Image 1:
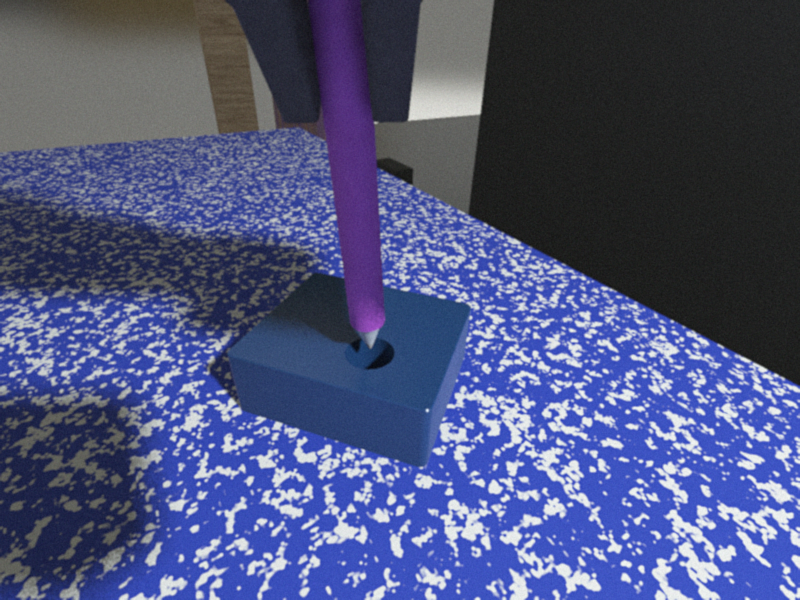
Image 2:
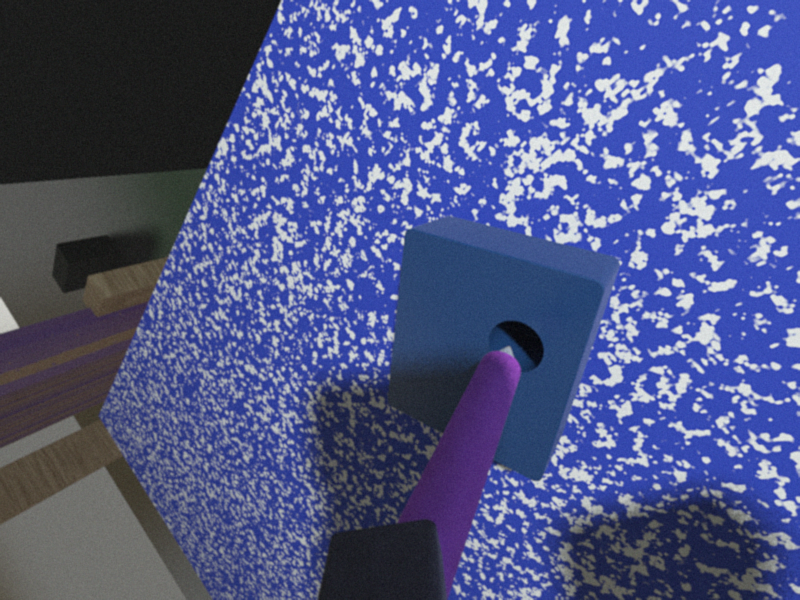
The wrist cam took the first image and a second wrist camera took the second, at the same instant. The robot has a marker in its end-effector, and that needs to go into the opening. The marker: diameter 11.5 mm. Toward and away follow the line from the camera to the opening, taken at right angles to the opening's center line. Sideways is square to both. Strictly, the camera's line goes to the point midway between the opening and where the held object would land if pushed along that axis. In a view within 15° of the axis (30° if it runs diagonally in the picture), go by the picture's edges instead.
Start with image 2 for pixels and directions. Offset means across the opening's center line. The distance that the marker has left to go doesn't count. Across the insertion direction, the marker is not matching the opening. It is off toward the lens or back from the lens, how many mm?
Back from the lens, 1.1 mm.
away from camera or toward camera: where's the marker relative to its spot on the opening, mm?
away from camera, 1.1 mm
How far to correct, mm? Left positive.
-1.2 mm
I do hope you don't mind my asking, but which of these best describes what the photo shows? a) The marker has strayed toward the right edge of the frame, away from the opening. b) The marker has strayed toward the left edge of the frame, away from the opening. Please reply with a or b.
b
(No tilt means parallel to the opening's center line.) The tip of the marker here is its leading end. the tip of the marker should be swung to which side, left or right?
right
